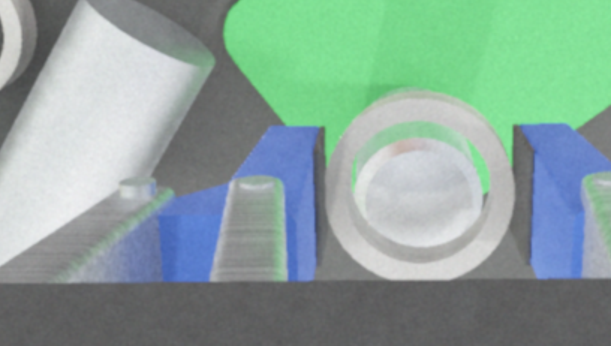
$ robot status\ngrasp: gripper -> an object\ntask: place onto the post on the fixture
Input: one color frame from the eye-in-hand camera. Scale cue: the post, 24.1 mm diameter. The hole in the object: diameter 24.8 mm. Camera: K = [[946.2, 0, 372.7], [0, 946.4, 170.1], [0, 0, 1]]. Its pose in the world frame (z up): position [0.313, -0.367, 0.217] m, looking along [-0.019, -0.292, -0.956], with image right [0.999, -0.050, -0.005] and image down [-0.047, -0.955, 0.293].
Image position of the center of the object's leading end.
x=420, y=179
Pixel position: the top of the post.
x=418, y=203
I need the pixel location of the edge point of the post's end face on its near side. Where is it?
x=411, y=151
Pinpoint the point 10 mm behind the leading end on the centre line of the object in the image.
x=418, y=193
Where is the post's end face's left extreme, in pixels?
x=365, y=210
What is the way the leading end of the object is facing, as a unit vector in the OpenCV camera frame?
[0.08, -0.21, 0.97]
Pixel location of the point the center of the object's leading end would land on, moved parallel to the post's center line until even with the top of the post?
x=419, y=172
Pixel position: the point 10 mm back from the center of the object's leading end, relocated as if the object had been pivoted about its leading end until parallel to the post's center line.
x=422, y=197
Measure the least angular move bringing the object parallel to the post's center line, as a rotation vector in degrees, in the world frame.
[5, 4, 0]
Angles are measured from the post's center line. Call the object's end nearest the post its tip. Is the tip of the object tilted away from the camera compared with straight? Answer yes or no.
yes
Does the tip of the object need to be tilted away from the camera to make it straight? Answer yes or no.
no
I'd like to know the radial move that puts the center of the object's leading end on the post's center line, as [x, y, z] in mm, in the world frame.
[-0.3, -5.9, 0.0]
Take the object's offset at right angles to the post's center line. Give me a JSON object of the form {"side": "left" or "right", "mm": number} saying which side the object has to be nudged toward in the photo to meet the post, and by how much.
{"side": "left", "mm": 0.9}
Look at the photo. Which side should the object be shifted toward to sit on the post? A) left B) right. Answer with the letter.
A
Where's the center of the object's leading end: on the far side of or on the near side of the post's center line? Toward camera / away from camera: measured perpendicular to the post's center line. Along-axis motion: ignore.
Near side
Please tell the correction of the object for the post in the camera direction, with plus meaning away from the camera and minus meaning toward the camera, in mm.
+5.9 mm
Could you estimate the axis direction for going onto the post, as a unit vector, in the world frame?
[0.00, 0.00, -1.00]
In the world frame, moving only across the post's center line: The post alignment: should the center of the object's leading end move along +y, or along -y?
-y
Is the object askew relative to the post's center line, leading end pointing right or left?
Right
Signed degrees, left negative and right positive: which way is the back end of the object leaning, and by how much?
-4°
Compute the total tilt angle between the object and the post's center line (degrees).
6
